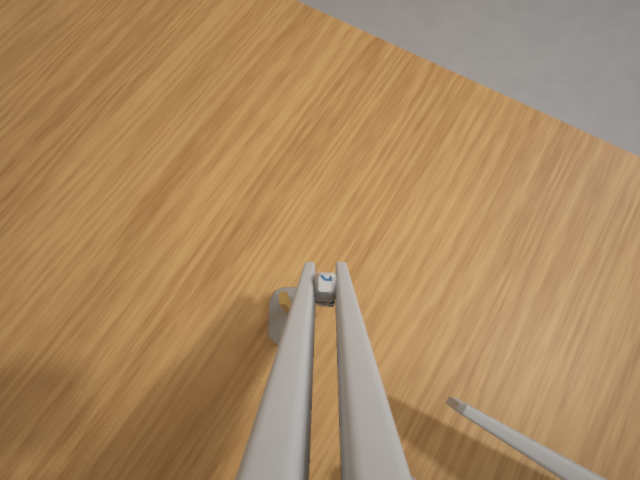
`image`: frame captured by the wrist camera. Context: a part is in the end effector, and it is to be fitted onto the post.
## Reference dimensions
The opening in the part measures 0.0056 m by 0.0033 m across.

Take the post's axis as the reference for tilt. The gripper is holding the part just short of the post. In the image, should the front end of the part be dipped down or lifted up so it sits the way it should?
down
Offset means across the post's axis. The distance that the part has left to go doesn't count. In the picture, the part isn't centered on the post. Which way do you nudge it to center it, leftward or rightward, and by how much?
Leftward, 18.0 mm
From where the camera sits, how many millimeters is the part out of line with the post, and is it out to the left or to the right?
18.0 mm, to the right
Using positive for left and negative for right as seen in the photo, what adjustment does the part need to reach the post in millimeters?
+18.0 mm
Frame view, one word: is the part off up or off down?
up
